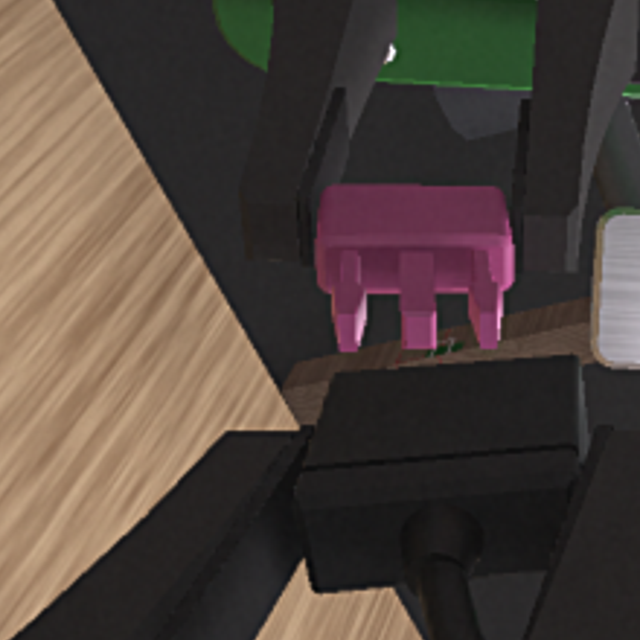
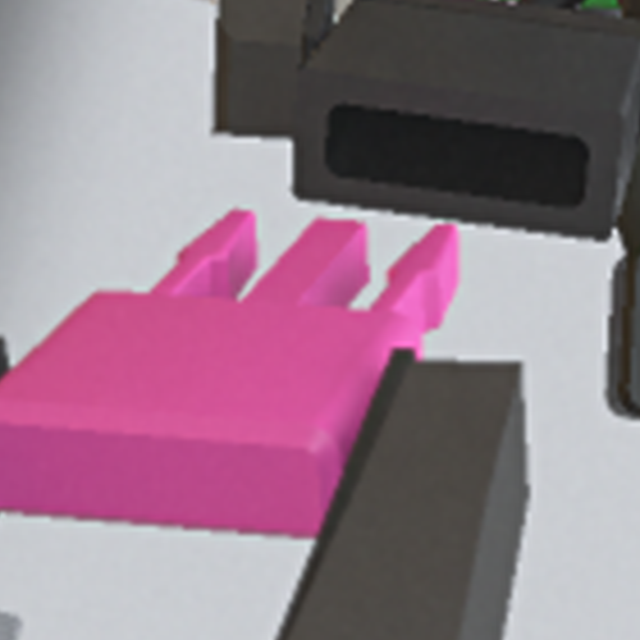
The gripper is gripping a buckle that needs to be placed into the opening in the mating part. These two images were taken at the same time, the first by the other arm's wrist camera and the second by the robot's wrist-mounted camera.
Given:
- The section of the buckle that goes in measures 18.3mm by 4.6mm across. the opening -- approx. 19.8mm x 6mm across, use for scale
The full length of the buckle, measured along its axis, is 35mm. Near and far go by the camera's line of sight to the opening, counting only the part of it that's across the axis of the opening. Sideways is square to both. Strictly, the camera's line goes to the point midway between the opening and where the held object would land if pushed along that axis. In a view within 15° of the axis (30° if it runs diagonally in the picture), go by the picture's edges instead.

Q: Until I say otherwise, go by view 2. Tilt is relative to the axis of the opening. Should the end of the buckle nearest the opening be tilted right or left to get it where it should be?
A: left
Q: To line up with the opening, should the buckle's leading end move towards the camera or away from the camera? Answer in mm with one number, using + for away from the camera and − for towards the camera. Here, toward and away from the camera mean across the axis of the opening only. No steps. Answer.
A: -4.3
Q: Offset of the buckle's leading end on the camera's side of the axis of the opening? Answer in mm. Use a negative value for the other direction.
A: -4.3
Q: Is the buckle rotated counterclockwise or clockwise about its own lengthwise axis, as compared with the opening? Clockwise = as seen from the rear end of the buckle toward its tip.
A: Counterclockwise
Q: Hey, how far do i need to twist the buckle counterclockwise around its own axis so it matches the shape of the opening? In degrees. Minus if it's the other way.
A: -7
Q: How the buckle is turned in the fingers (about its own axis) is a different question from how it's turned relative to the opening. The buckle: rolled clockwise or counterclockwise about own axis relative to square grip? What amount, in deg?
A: 0°
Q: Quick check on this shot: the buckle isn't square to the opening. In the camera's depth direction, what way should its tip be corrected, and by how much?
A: Away from the camera, 3°
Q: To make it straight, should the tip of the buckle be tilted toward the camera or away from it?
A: The tip should be tilted 3° away from the camera.
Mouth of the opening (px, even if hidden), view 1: (463, 409)
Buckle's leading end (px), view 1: (419, 332)
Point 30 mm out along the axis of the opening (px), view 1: (482, 287)
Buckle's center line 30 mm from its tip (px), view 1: (415, 225)
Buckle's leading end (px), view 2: (345, 246)
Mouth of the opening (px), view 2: (456, 156)
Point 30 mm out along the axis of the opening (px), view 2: (377, 318)
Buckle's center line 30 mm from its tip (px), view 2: (181, 438)
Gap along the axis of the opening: 13.7 mm
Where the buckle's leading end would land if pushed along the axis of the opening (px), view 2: (383, 177)
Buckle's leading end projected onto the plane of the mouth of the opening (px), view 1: (405, 391)
